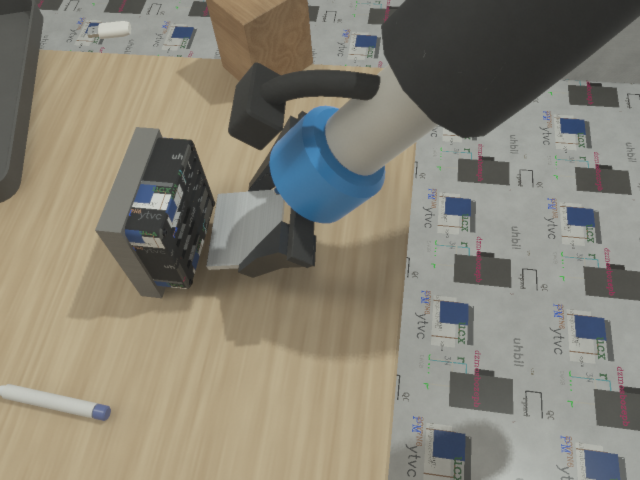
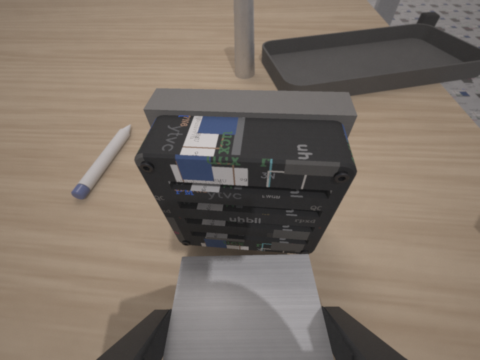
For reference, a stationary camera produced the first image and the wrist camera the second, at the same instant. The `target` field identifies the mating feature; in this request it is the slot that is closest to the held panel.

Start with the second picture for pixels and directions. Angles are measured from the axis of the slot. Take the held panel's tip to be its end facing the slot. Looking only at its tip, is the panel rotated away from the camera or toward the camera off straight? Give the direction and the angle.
Away from the camera, 7°
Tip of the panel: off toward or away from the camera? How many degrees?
Away, 7°
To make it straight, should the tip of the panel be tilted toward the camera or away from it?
The tip should be tilted 7° toward the camera.
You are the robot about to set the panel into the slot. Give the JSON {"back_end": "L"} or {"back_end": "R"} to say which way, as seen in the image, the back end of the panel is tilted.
{"back_end": "R"}
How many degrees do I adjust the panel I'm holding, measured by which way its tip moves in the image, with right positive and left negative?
6°
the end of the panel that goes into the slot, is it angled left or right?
left
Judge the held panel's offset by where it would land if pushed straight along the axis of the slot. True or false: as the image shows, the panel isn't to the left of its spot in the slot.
False
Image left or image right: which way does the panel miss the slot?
Image left
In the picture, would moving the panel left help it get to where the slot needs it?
No
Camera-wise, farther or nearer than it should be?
Nearer
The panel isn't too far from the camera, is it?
No, it isn't.
